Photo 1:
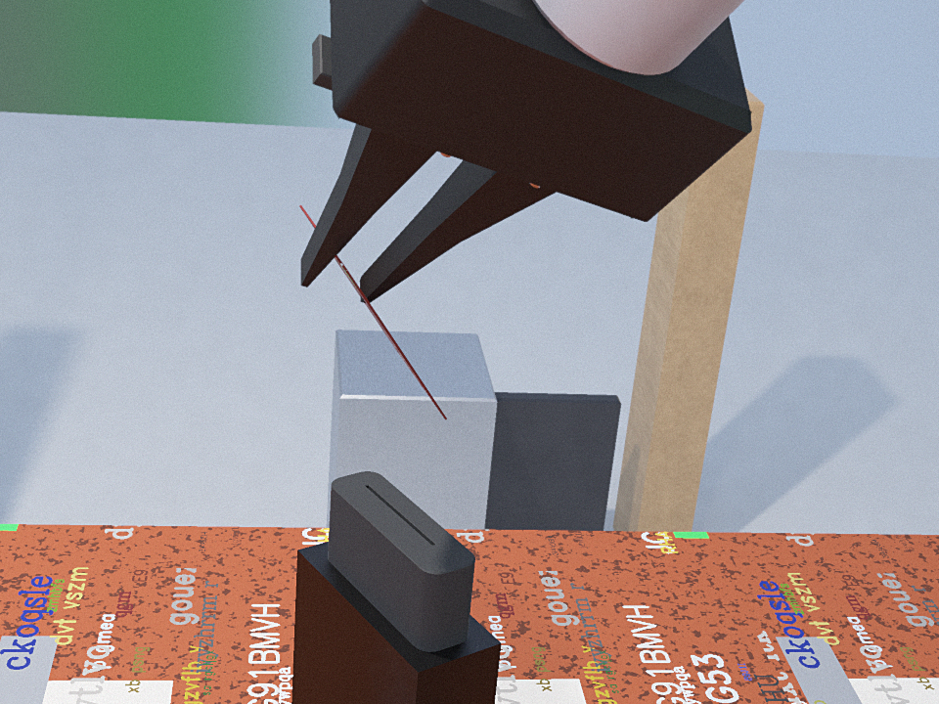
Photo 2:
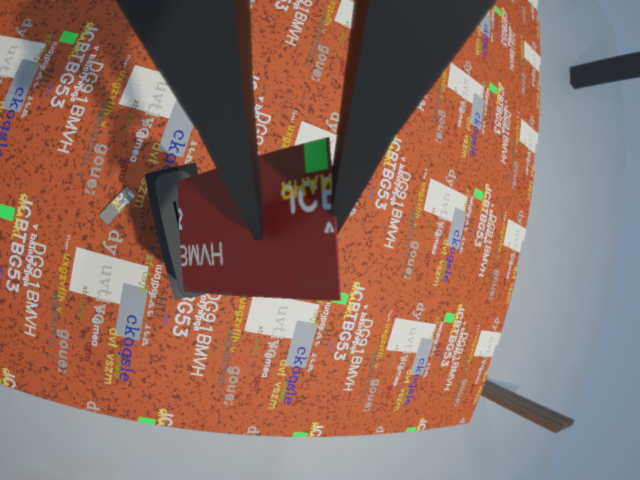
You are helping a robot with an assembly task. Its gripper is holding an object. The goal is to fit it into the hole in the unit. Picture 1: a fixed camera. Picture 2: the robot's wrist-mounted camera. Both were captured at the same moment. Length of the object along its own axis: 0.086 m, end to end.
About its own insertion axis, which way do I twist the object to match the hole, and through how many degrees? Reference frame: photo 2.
Counterclockwise, through 12.3 degrees.
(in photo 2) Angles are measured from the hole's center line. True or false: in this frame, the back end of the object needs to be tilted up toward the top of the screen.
False
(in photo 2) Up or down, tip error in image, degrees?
Down 6.2°
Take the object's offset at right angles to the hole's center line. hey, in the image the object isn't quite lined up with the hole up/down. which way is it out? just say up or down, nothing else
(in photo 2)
up
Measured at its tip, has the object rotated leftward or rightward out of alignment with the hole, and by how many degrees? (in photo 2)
Leftward, 34.0°
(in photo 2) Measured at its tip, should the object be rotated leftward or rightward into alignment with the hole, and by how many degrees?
Rightward, 34.0°
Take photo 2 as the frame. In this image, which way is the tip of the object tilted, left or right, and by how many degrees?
Left, 34.0 degrees
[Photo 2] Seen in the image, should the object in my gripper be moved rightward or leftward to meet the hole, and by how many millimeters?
Rightward, 2.1 mm
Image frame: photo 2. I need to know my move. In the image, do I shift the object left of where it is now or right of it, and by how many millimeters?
Right of it, 2.1 mm
